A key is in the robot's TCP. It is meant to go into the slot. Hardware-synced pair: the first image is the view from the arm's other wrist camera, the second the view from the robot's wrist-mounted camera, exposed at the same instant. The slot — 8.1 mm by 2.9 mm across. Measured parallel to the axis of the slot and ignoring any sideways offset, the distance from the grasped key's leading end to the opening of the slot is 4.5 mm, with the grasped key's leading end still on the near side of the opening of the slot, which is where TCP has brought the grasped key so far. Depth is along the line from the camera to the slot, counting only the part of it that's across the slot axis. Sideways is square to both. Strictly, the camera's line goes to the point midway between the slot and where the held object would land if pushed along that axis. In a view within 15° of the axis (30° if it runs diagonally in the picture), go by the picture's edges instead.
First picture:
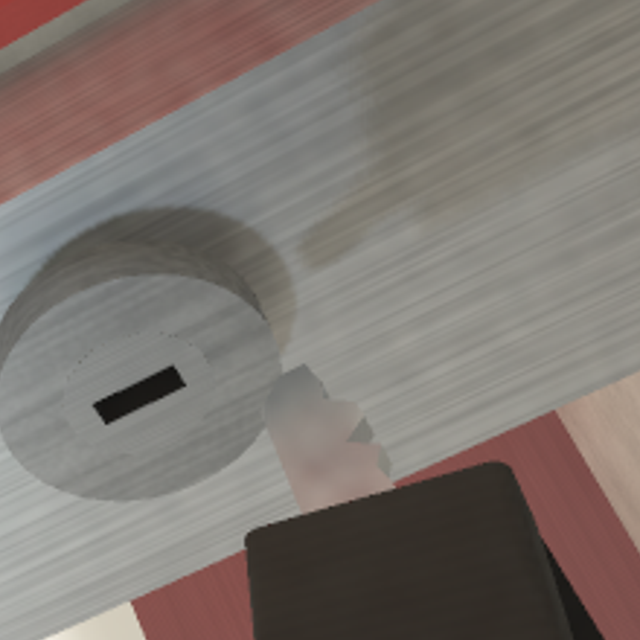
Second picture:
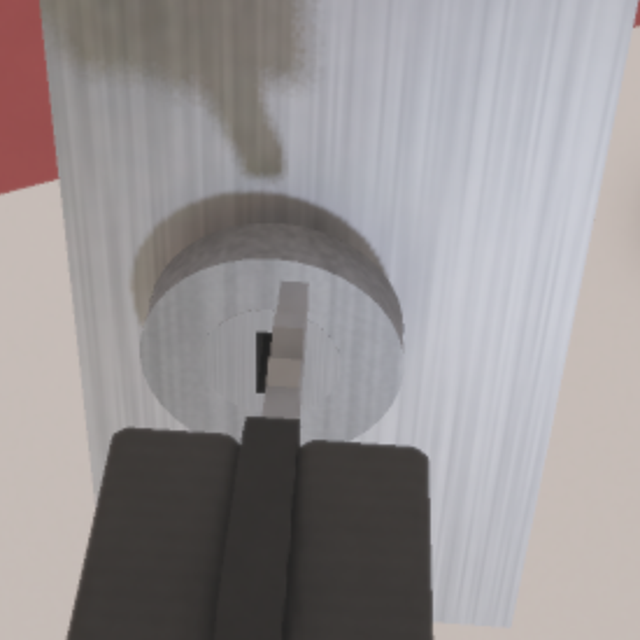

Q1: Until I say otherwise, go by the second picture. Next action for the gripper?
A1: Move the key 1.4 mm left and 13.1 mm away from the camera. Then guide it straight in.
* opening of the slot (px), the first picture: [139, 394]
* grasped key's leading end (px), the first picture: [297, 379]
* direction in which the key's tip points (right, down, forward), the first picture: [-0.09, -0.56, 0.82]
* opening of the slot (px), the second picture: [271, 363]
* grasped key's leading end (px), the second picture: [294, 291]
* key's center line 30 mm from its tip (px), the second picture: [261, 609]
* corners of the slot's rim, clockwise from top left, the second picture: [256, 331], [286, 333], [285, 394], [256, 392]
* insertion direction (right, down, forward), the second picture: [0.06, -0.50, 0.86]
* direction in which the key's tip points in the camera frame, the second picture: [0.06, -0.50, 0.86]
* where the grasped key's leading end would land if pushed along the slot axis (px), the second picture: [298, 259]
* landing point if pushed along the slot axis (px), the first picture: [282, 347]
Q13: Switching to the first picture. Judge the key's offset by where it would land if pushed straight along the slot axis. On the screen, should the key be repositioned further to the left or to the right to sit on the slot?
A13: It should be repositioned further to the left.
